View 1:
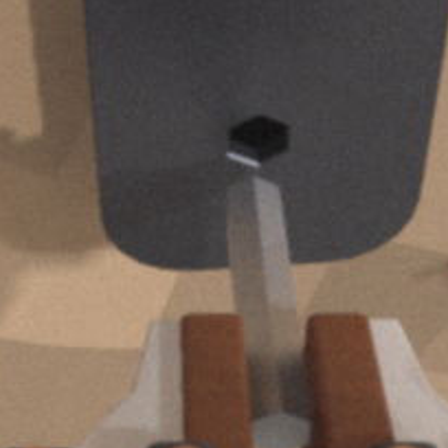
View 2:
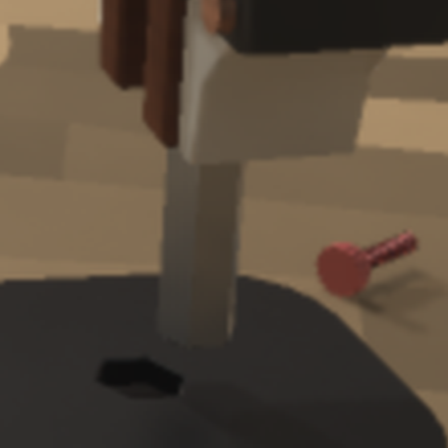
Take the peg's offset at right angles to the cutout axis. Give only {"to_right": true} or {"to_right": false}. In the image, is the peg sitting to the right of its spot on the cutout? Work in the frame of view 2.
{"to_right": true}
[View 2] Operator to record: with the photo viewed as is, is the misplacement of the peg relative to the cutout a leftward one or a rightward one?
Rightward
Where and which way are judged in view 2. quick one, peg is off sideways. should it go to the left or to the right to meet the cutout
to the left
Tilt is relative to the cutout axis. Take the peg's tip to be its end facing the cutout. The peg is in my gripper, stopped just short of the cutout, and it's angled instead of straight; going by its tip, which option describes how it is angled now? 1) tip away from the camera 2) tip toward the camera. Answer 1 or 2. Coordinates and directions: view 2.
1
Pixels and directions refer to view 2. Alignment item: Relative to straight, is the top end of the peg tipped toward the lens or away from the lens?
The top end is tipped 4° toward the lens.
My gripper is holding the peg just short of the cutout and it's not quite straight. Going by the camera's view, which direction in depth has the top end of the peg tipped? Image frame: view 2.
Toward the camera
